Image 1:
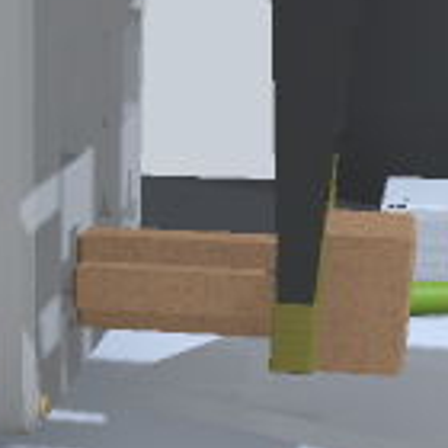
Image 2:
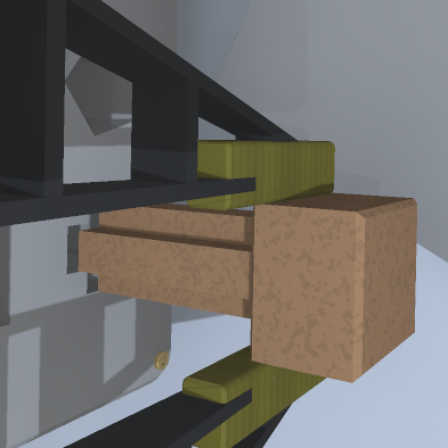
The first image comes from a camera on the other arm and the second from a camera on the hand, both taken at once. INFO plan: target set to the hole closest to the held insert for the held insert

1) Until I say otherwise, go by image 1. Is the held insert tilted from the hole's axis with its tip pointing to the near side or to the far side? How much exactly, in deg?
0°
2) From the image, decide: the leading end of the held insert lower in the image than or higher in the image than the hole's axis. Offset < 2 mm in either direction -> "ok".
ok
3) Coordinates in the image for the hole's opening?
(73, 277)
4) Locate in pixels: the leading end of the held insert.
(79, 276)
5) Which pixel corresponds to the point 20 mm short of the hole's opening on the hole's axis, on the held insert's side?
(177, 282)
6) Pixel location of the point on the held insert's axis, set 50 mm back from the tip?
(345, 290)
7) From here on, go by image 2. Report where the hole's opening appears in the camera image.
(105, 243)
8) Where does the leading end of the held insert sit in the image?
(109, 243)
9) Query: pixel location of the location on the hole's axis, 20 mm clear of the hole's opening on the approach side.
(181, 253)
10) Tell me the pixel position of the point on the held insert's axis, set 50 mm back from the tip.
(326, 272)
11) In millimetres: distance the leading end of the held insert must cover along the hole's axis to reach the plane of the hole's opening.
1.2 mm
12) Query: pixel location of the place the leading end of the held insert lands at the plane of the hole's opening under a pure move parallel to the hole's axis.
(105, 243)
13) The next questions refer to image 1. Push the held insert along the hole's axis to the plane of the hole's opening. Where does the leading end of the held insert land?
(73, 276)
